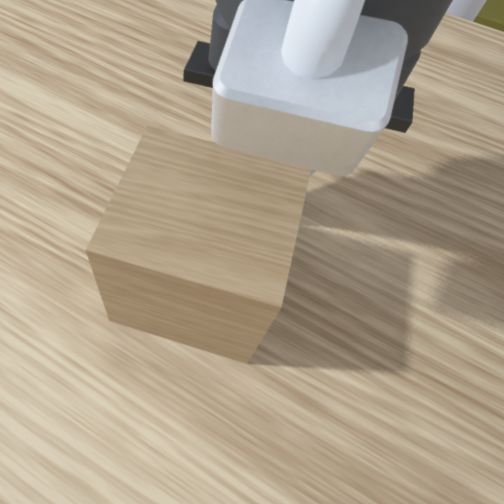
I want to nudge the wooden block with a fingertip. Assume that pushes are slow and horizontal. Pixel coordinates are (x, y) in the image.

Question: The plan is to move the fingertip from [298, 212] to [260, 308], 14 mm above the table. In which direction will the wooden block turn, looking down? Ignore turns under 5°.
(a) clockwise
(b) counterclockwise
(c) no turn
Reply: a

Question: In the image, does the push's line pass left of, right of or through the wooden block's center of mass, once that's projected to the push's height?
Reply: Right of it

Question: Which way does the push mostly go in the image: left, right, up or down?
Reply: down
